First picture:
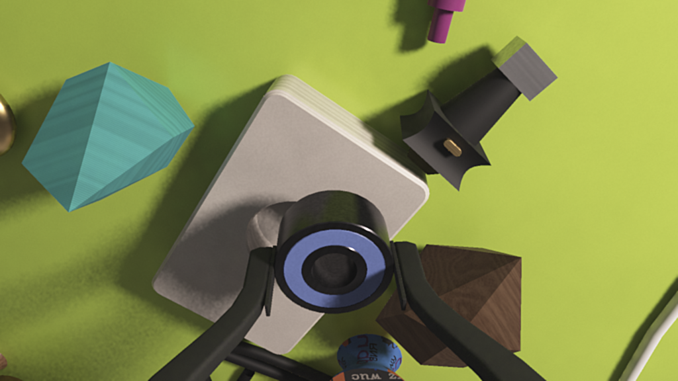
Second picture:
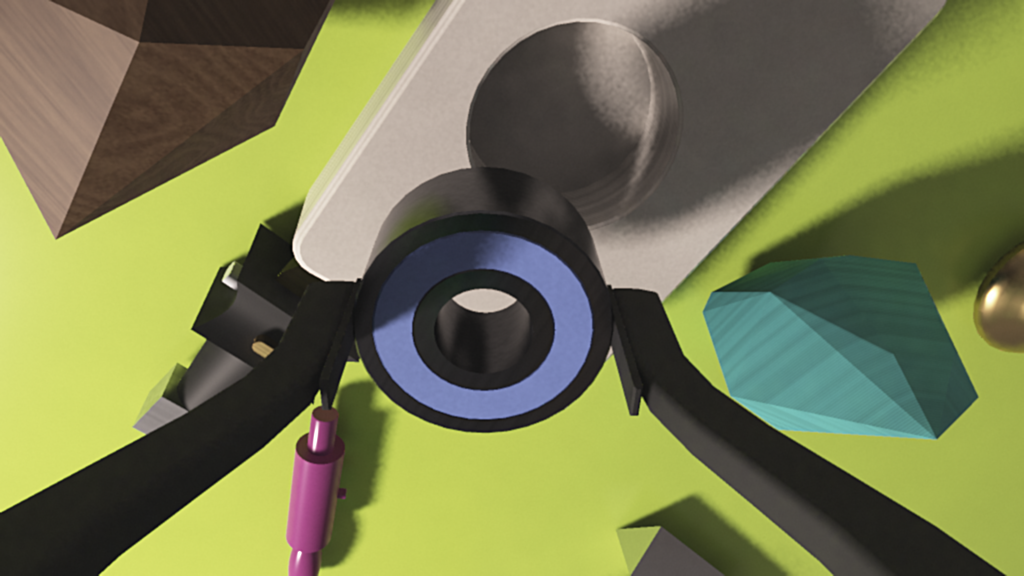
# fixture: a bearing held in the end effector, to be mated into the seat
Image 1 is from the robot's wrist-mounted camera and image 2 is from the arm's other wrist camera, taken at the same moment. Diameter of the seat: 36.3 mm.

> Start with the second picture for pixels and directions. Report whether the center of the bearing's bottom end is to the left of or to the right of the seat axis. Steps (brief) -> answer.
Leading end at (485, 275), seat at (576, 134)
Gap along the axis ≈ 18.7 mm
Pushed straight in, it lands at (475, 223)
Its miss has a component of 125.5 px left
Scale that way ≈ 5.74 px/mm
Offset = 125.5 / 5.74 = 21.9 mm
Answer: left
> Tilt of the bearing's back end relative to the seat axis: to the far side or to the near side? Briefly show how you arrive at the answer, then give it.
Leading end at (485, 275)
10 mm back along its center line: (484, 307)
If it were straight, that would be at (491, 309)
The difference has a component of 4.8 px to the near side
At about 5.87 px/mm, that's 4.8 / 5.87 = 0.8 mm
Its back end leans asin(0.8 / 10) = 5° that way, so its leading end points to the far side
Answer: near side
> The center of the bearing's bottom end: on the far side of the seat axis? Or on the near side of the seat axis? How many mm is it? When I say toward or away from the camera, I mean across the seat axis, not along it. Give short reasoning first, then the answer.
The second picture: leading end at (485, 275), seat at (576, 134)
The first picture: leading end at (332, 236), seat at (294, 243)
Let g be the gap along the axis, d the offset away from the second picture's camera, and s the offset to the right in the second picture
s ≈ -21.9 mm
In the second picture it looks 10.4 mm out along the axis: 0.38 g + 0.9 d + 0.22 s = 10.4
In the first picture it looks -5.5 mm out along the axis: 0.59 g - 0.63 d + 0.5 s = -5.5
Solving: g = 18.8 mm, d = 9.0 mm
Answer: far side, 9.0 mm
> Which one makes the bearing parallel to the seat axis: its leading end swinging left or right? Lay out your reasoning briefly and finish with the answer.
Leading end at (485, 275)
10 mm back along its center line: (484, 307)
If it were straight, that would be at (491, 309)
The difference has a component of 5.7 px left
At about 6.9 px/mm, that's 5.7 / 6.9 = 0.8 mm
Its back end leans asin(0.8 / 10) = 5° that way, so its leading end points right
Answer: left
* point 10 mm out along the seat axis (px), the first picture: (289, 259)
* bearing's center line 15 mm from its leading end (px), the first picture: (334, 266)
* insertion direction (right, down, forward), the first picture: [0.07, -0.48, 0.88]
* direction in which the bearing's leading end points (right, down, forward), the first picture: [-0.03, -0.52, 0.86]
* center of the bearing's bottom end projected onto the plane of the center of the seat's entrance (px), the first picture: (337, 207)
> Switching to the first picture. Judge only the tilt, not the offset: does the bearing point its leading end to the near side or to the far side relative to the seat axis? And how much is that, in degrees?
near side, 1 degree
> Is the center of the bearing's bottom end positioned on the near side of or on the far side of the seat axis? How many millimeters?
near side, 19.9 mm
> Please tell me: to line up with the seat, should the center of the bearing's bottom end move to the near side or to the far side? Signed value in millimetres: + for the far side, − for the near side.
19.9
